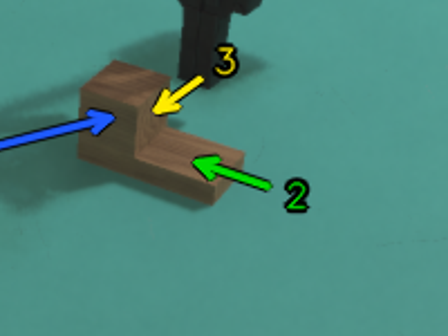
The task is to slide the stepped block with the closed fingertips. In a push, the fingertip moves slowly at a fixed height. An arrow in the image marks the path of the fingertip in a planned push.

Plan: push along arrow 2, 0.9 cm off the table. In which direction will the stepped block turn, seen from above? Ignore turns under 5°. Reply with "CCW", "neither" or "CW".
neither

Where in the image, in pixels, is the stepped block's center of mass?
(142, 131)

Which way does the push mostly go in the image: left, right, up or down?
left
